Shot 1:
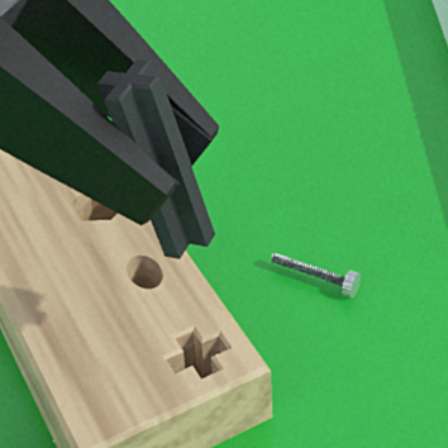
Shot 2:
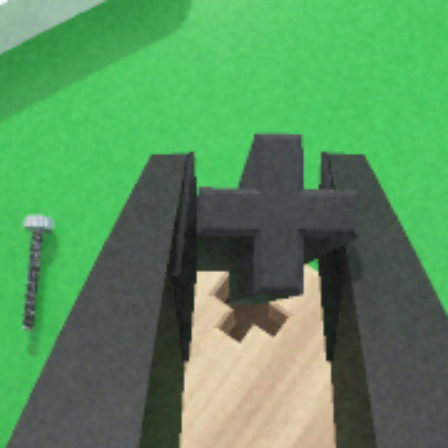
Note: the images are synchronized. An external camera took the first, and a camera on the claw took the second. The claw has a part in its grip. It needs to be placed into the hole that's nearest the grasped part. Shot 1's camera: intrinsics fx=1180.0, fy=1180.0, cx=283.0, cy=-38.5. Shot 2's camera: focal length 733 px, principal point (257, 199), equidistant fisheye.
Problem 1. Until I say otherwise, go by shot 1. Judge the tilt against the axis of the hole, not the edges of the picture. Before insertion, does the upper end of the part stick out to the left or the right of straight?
left
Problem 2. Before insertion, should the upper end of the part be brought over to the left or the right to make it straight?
right
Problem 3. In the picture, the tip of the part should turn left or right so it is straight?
left
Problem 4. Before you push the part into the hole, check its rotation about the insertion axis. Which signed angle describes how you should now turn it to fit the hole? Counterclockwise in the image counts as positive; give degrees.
-35.5°
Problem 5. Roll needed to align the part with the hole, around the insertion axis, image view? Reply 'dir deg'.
cw 35.5
